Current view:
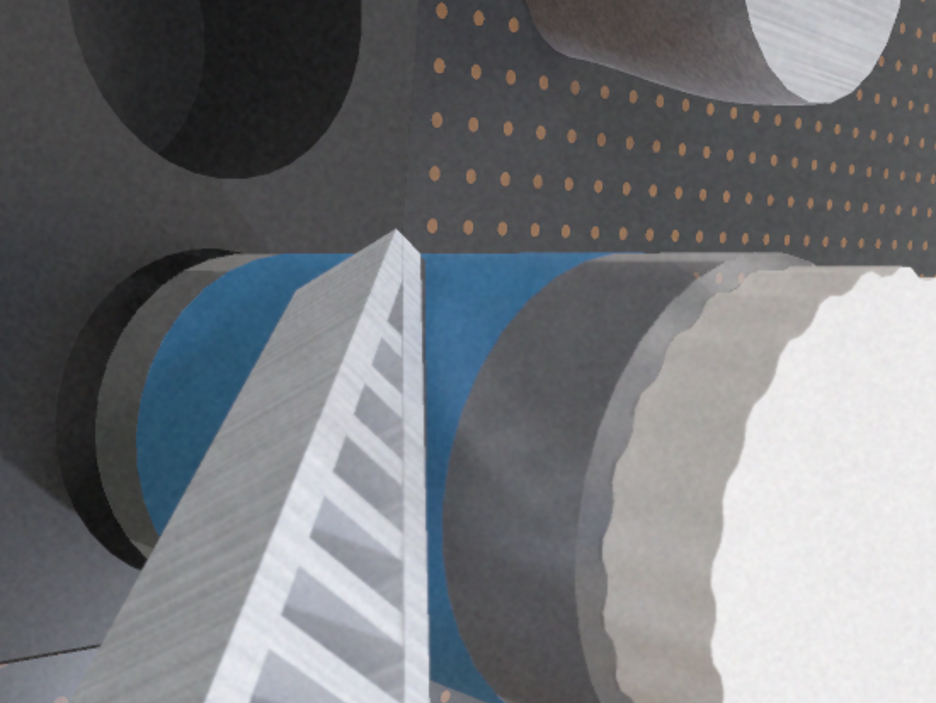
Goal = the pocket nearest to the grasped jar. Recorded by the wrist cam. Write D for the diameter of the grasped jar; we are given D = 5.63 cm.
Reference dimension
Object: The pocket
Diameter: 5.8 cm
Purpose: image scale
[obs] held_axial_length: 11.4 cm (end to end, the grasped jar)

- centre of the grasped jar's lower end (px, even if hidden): x=244, y=423
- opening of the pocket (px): x=209, y=417
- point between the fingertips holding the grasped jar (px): x=502, y=424
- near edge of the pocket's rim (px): x=61, y=380
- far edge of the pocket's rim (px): x=332, y=447
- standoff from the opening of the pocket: 10.2 mm
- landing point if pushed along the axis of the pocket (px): x=210, y=415
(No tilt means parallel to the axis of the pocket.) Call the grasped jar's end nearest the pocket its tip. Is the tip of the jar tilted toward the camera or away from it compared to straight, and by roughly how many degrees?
Away from the camera, 3°
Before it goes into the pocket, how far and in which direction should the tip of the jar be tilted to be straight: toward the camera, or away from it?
3° toward the camera
